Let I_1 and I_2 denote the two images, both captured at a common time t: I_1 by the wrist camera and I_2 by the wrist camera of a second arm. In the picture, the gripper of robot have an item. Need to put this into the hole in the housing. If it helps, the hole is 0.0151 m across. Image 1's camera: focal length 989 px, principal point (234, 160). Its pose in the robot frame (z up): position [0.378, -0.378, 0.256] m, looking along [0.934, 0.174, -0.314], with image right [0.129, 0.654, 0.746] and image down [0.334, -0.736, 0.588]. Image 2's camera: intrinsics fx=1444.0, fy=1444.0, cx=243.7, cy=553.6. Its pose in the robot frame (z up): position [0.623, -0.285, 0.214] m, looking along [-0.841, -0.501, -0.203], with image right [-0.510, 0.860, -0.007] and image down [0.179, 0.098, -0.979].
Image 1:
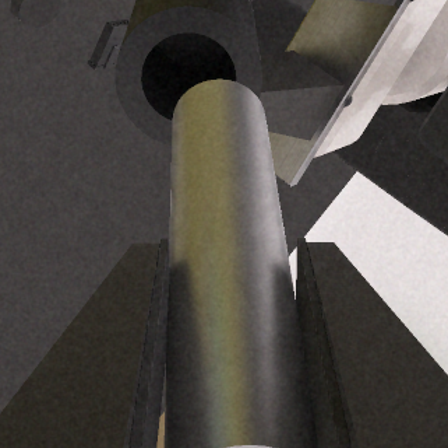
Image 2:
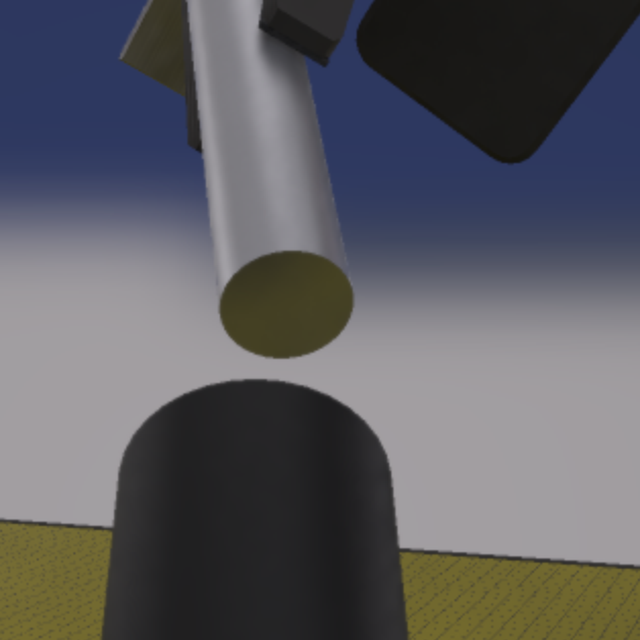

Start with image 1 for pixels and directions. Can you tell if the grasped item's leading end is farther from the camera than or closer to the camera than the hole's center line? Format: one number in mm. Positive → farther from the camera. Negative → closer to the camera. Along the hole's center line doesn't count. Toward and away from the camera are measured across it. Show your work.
Image 1: tip at (219, 122), hole at (188, 79)
Image 2: tip at (286, 306), hole at (254, 489)
Let g be the gap along the axis, d the offset away from image 1's camera, and s the offset to the right in image 1
s ≈ 4.7 mm
In image 1 it looks 5.5 mm out along the axis: 0.3 g + 0.95 d - 0.05 s = 5.5
In image 2 it looks 17.3 mm out along the axis: 0.65 g + 0.34 d + 0.67 s = 17.3
Solving: g = 22.3 mm, d = -1.0 mm
Answer: -1.0
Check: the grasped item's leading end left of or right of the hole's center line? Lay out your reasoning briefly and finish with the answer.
Tip at (219, 122), hole at (188, 79)
Gap along the axis ≈ 22.2 mm
Pushed straight in, it lands at (218, 74)
Its miss has a component of 29.6 px right
Scale that way ≈ 6.33 px/mm
Offset = 29.6 / 6.33 = 4.7 mm
Answer: Right
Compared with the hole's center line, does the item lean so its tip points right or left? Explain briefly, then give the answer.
Tip at (219, 122)
50 mm back along its center line: (235, 361)
If it were straight, that would be at (221, 311)
The difference has a component of 16.6 px right
At about 10.93 px/mm, that's 16.6 / 10.93 = 1.5 mm
Its tail end leans asin(1.5 / 50) = 2° that way, so its tip points left
Answer: Left
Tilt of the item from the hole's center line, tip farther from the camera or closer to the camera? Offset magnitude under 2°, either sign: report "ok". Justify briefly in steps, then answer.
If it were straight, the item would be seen about 20° from end-on
It's seen about 26° from end-on
Its tail end leans 26 - 20 = 6° farther from the camera, so its tip points closer to the camera
Answer: Closer
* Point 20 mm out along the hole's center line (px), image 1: (185, 122)
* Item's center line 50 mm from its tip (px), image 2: (245, 42)
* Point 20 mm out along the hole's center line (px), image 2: (254, 352)
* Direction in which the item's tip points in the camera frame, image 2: [0.08, 0.74, -0.67]
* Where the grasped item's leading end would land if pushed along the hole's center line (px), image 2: (291, 456)
